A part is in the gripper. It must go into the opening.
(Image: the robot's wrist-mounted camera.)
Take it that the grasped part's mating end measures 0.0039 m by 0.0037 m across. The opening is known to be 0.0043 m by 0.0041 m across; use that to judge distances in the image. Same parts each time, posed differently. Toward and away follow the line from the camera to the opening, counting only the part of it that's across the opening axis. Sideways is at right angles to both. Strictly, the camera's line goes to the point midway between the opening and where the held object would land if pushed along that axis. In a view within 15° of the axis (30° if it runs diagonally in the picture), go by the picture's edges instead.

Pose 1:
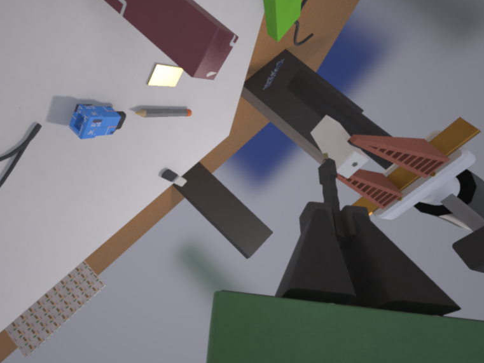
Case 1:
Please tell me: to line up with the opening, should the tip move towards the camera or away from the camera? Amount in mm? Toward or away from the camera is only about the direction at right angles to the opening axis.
28.7 mm away
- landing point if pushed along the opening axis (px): x=320, y=147
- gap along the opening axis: 8.9 mm

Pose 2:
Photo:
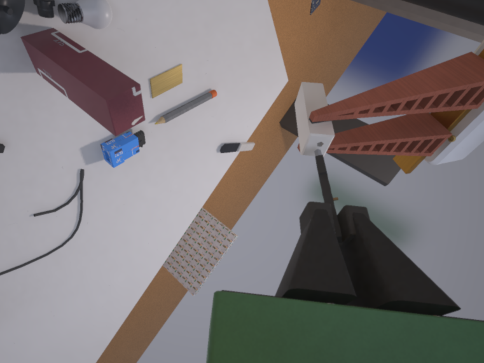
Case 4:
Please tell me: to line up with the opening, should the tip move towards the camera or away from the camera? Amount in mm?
2.9 mm towards
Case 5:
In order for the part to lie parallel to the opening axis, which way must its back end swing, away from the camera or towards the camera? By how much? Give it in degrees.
4° away
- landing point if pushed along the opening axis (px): x=317, y=148
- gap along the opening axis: 2.3 mm

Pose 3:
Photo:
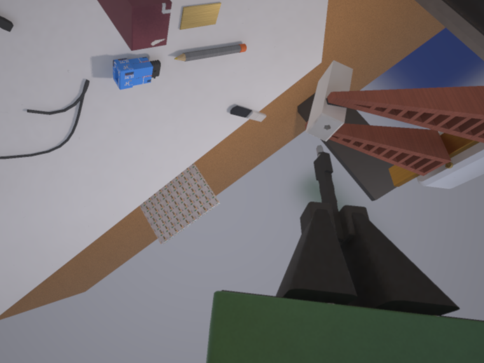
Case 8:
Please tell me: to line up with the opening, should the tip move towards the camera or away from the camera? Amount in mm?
5.2 mm towards
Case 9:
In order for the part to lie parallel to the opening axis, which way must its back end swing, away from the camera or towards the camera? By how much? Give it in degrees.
2° away
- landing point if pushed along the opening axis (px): x=322, y=133
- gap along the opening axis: 12.1 mm

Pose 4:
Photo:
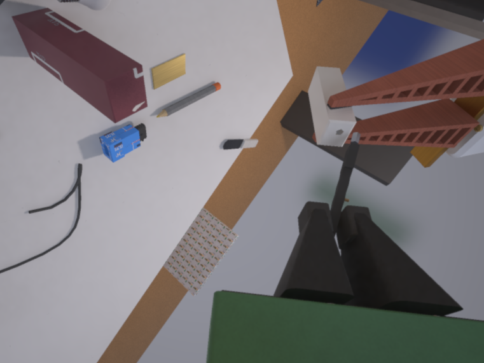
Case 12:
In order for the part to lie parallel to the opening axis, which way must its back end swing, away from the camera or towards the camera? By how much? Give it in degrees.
9° towards
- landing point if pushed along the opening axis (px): x=356, y=131
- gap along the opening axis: 1.6 mm

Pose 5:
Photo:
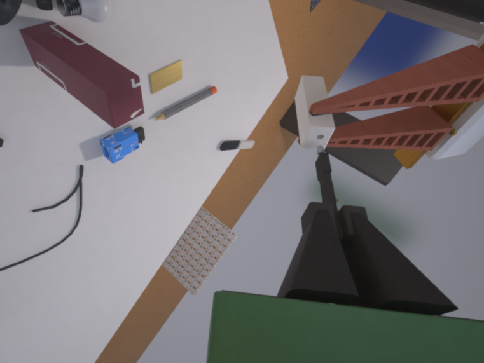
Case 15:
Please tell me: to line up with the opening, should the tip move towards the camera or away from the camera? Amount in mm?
3.2 mm towards
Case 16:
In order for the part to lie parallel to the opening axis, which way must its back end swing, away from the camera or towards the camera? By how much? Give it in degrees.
0°
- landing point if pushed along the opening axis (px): x=318, y=141
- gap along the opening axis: 4.9 mm

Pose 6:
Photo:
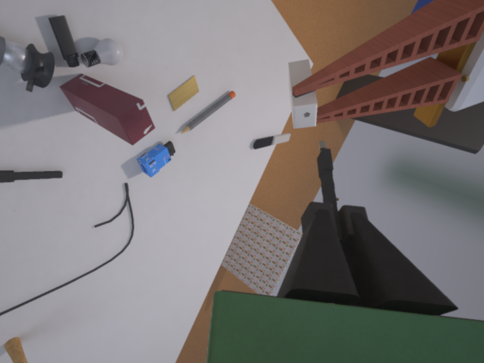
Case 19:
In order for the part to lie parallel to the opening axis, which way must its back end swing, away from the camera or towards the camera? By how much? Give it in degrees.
5° towards
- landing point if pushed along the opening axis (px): x=316, y=114
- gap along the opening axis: 26.3 mm

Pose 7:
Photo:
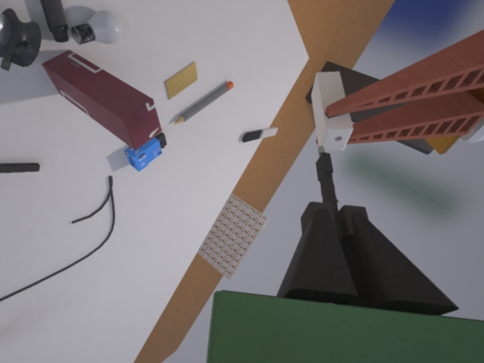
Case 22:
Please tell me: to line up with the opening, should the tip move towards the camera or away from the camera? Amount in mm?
1.0 mm towards
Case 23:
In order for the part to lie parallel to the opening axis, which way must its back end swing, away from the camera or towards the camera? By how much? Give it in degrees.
5° away
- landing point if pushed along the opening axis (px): x=320, y=144
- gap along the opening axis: 2.9 mm

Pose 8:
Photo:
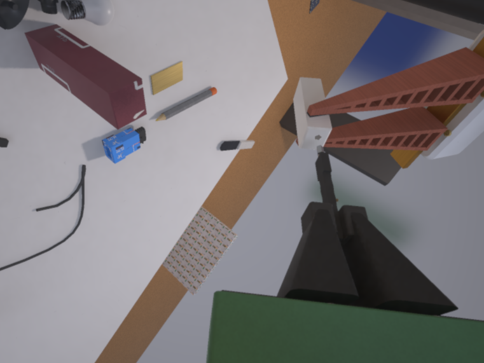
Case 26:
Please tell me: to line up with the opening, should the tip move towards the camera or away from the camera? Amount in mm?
0.0 mm
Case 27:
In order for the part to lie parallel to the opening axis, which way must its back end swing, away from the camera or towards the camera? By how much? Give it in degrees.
0°
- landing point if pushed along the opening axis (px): x=317, y=137
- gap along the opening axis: 8.4 mm
